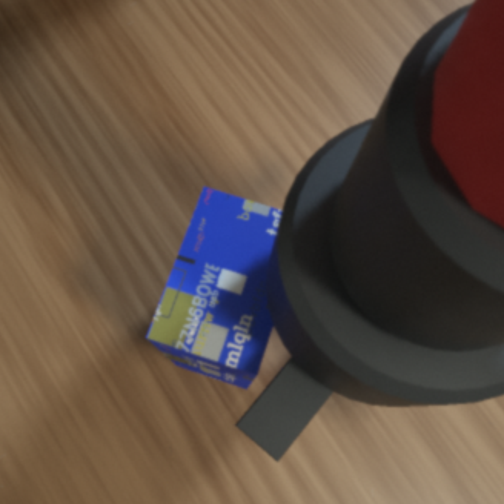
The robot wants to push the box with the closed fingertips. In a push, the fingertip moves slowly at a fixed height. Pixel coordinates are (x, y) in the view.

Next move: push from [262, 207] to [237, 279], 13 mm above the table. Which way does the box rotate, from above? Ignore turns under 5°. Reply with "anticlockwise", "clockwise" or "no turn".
no turn
